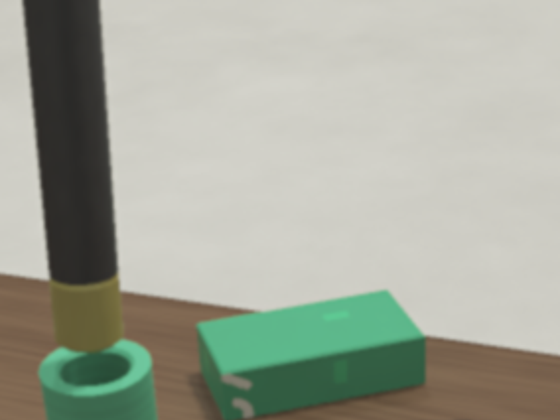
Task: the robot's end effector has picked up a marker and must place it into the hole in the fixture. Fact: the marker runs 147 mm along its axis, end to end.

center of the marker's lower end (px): (89, 340)
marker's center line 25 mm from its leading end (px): (79, 221)
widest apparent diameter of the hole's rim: 72 px
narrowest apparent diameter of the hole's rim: 35 px
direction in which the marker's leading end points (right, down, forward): [0.04, 0.87, 0.49]
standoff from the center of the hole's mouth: 6.0 mm
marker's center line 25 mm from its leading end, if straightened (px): (73, 224)
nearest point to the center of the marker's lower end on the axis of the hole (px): (91, 340)
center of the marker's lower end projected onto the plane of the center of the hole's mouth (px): (93, 366)

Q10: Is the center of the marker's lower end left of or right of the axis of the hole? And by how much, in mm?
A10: 0.4 mm left

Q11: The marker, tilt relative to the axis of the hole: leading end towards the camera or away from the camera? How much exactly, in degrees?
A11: 3 degrees towards

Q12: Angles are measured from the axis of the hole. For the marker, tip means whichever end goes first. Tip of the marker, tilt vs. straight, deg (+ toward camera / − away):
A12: 3°
